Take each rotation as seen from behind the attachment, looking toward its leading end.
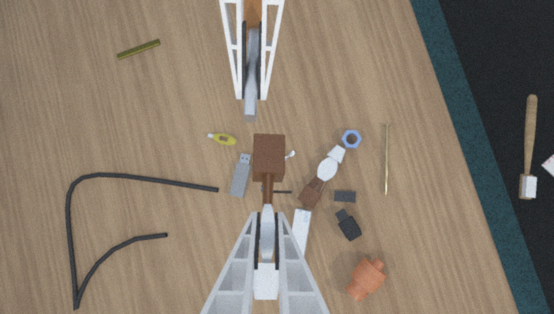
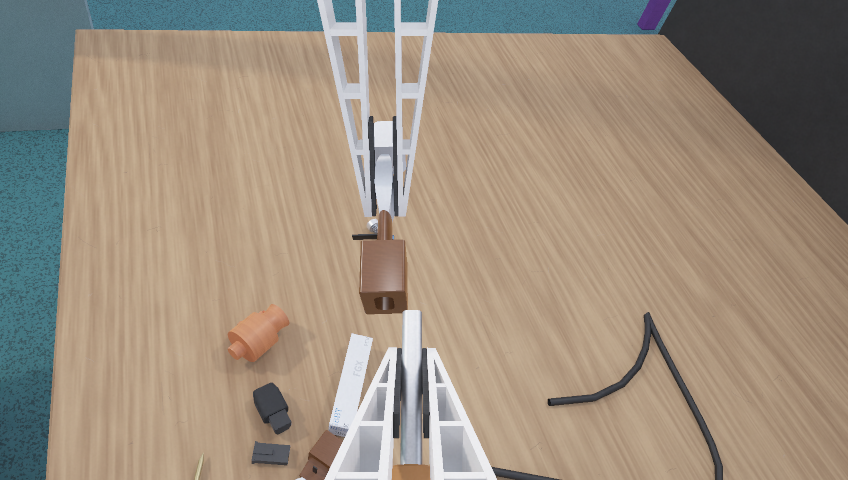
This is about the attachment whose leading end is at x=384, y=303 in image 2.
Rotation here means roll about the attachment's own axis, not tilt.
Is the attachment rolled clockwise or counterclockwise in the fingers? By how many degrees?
Clockwise, 2°
